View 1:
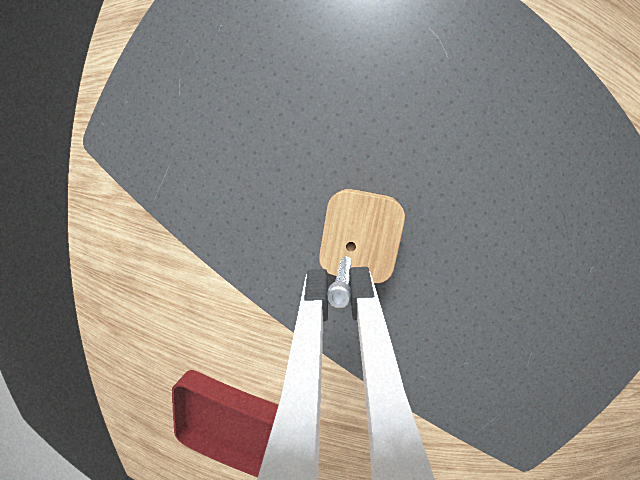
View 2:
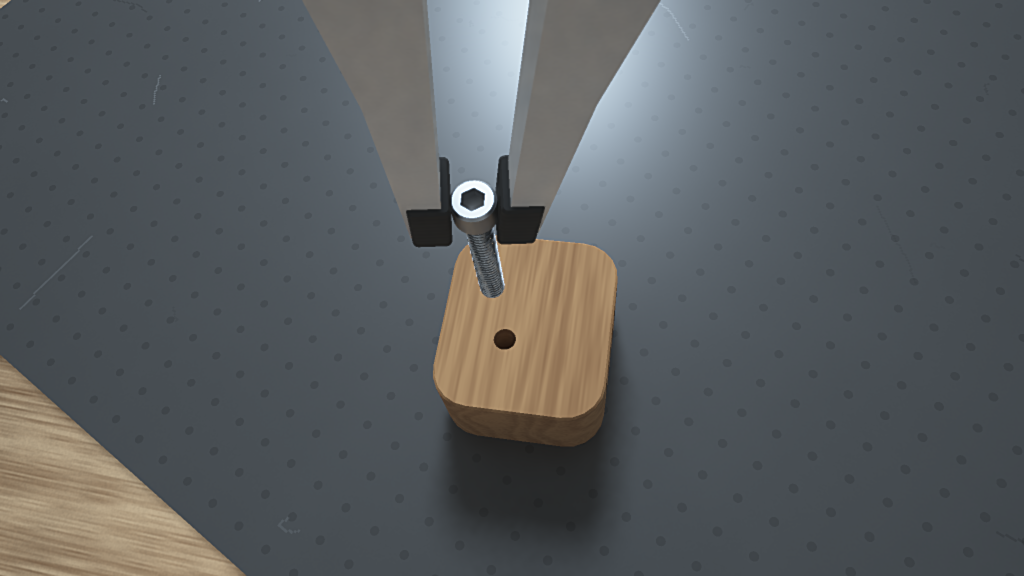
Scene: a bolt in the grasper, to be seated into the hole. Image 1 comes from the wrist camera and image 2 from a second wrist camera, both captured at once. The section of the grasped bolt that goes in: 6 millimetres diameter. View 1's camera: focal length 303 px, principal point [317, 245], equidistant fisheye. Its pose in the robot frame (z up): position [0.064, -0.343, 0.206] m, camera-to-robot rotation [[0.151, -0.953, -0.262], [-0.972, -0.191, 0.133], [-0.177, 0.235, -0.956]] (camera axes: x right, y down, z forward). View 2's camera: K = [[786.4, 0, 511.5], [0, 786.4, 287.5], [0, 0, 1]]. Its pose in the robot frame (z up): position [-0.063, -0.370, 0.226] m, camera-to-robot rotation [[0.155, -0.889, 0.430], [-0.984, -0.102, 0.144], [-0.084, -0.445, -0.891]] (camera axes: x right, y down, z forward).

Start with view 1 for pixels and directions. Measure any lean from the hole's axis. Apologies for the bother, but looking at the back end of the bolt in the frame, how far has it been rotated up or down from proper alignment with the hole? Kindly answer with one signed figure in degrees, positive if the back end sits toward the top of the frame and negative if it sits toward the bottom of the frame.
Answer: -2.8°
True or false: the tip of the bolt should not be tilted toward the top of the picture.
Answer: True
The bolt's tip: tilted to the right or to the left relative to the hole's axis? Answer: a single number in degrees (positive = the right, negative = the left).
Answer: -0.9
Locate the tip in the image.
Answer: [346, 261]
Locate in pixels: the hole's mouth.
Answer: [350, 246]
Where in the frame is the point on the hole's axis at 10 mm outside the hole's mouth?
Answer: [349, 250]
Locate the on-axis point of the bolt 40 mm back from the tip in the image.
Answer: [338, 296]
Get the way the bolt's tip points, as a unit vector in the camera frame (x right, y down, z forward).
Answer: [0.16, -0.28, 0.95]
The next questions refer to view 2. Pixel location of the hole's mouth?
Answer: [504, 339]
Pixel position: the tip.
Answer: [492, 287]
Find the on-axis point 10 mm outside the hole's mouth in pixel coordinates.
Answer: [501, 324]
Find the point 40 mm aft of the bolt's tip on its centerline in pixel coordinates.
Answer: [473, 204]
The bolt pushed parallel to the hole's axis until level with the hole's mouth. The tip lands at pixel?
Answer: [504, 339]
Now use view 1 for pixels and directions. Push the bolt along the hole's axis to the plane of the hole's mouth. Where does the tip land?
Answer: [350, 246]
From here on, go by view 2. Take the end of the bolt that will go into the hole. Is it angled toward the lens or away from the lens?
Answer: Away from the lens
